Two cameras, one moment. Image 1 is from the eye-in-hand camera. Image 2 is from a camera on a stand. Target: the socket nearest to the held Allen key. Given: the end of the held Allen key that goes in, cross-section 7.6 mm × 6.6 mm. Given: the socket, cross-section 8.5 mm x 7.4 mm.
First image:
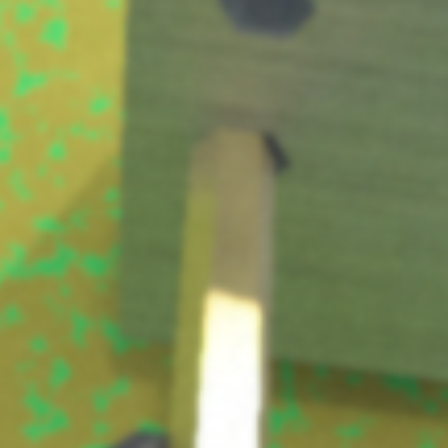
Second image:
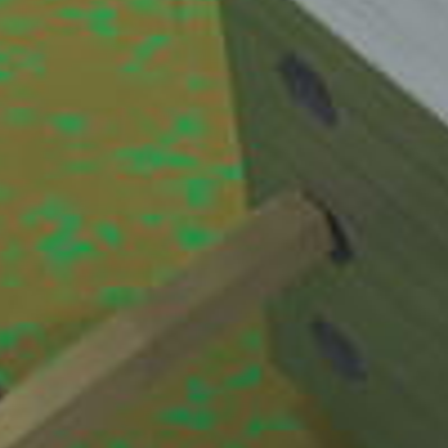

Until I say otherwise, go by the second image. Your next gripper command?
Tilt the held Allen key's rear end 6° away from the camera, pivoting on its tip. Twist it 8° counterclockwise, as seen from its rear end. Shift the held Allen key 1.4 mm down in the image. Then push it straight in.
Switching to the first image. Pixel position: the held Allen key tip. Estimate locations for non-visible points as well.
x=233, y=153
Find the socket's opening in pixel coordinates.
x=245, y=157
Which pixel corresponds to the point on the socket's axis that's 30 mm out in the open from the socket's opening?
x=204, y=435
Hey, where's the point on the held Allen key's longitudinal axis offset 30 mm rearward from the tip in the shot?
x=220, y=418
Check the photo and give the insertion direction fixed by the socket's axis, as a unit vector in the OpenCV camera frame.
[0.04, -0.84, 0.54]
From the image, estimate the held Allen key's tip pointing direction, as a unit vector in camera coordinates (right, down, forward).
[-0.05, -0.80, 0.60]
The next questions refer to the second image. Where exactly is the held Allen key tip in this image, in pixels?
x=309, y=218
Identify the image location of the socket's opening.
x=323, y=228
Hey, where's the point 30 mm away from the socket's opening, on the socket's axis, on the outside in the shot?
x=56, y=419
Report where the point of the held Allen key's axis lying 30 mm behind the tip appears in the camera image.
x=56, y=405
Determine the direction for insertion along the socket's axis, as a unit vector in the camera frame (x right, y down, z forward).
[0.70, -0.54, 0.47]
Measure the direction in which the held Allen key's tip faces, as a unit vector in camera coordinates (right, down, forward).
[0.64, -0.52, 0.56]
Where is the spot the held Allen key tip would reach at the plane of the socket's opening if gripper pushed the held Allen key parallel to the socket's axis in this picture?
x=314, y=215
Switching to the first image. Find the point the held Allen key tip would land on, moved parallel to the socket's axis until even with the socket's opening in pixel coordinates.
x=234, y=149
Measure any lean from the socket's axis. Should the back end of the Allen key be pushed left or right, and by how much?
Left, 4°
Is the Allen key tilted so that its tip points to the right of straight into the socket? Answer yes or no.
no
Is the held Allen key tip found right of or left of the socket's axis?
left
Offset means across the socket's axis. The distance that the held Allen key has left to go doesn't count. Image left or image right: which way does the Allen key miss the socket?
Image left
